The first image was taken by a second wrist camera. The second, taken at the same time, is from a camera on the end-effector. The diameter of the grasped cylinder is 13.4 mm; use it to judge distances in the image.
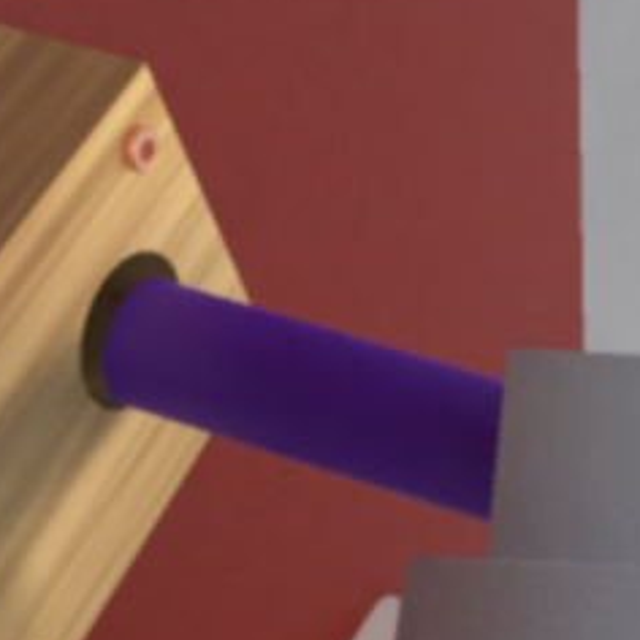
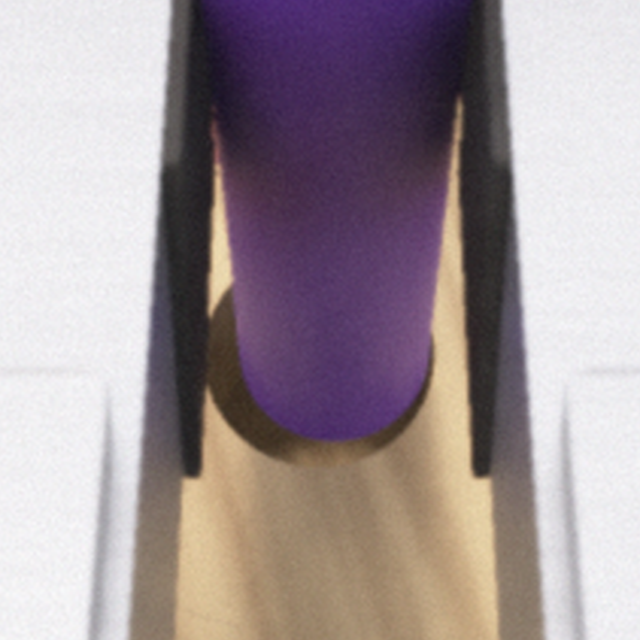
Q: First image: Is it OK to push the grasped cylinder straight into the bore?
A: Yes. It's lined up and straight, so guide it straight in.
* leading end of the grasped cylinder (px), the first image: (145, 343)
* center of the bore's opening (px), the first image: (133, 331)
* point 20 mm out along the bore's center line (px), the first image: (311, 386)
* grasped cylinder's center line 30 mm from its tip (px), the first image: (415, 426)
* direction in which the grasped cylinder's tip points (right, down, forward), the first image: [-0.94, -0.29, 0.20]
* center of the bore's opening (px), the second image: (318, 353)
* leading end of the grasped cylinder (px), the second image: (334, 348)
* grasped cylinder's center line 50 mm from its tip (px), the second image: (336, 59)
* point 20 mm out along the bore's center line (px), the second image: (316, 259)
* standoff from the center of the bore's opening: 0.11 cm
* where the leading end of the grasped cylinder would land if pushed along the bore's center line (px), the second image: (334, 353)
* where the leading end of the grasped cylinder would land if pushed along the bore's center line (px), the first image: (135, 340)
